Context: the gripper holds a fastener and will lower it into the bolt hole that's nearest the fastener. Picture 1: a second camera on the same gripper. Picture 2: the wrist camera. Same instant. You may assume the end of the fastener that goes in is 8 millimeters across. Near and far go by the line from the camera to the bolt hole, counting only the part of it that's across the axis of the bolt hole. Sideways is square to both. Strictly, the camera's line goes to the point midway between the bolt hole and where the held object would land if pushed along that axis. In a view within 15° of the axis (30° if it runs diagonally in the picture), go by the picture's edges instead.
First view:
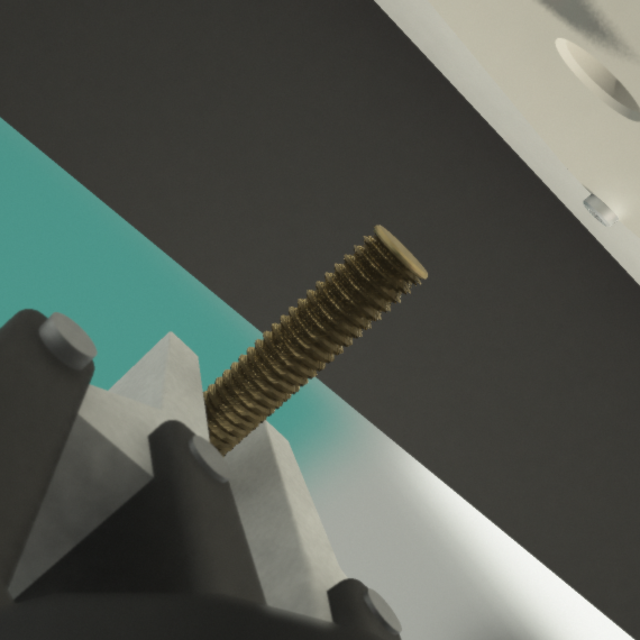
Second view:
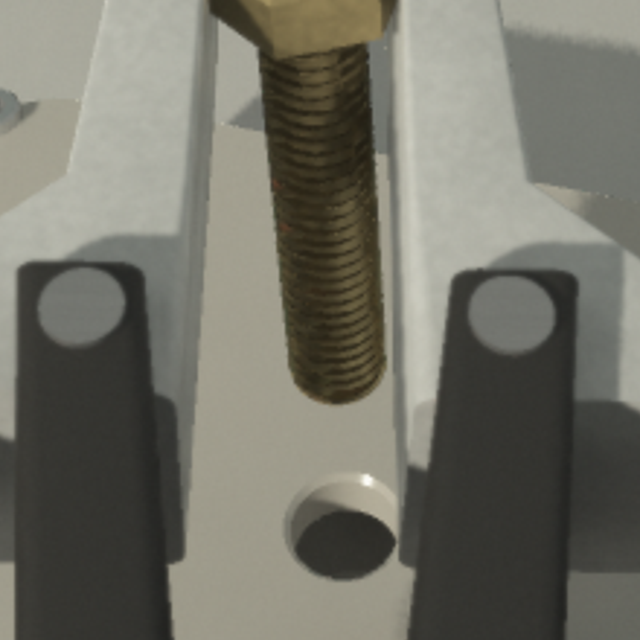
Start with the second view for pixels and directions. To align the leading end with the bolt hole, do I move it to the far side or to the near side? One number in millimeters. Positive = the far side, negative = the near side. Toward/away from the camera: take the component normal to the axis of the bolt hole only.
-0.4
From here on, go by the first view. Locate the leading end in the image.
(403, 249)
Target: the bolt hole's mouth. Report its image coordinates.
(598, 80)
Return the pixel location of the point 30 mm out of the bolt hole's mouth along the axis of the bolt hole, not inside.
(344, 312)
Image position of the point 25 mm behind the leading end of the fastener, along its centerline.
(238, 401)
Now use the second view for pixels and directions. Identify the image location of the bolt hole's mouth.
(344, 525)
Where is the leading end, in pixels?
(338, 367)
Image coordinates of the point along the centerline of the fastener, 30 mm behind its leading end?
(316, 100)
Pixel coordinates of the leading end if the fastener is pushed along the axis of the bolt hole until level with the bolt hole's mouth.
(350, 521)
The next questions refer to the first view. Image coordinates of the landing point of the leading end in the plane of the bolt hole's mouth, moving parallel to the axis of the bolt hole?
(592, 75)
